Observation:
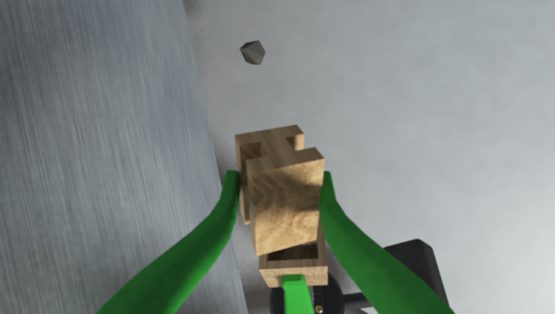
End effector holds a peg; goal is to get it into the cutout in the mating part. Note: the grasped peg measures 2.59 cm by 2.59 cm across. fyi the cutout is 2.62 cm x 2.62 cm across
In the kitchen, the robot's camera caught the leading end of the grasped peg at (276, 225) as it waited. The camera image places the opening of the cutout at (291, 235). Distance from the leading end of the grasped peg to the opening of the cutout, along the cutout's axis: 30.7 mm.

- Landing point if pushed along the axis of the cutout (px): (284, 249)
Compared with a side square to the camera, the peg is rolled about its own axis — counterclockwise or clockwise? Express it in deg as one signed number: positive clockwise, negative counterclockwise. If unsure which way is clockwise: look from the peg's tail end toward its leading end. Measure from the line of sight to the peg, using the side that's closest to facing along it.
-19.4
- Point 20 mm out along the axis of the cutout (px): (287, 219)
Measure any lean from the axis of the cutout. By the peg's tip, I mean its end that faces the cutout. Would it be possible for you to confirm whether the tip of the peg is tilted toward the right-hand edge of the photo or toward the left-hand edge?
It is tilted toward the left-hand edge.
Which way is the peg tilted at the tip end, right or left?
Left
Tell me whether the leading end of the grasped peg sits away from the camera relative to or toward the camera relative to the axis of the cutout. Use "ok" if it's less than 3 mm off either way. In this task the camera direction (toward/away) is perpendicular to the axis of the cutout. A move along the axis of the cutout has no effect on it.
Toward
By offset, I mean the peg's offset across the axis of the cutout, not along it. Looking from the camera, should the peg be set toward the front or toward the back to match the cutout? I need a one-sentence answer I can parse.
It should be set toward the back.
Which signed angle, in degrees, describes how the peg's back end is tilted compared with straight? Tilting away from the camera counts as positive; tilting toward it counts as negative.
+18.4°
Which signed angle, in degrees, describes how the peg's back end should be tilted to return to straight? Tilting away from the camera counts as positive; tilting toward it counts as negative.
-18.4°
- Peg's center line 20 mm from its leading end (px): (276, 190)
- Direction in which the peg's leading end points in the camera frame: [-0.01, 0.82, 0.57]
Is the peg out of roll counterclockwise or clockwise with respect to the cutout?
Counterclockwise
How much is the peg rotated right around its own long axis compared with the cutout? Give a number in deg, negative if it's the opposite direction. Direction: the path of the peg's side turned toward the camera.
19.7
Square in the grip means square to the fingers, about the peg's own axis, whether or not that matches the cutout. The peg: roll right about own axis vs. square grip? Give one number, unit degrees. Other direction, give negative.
19.7
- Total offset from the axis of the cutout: 8.5 mm
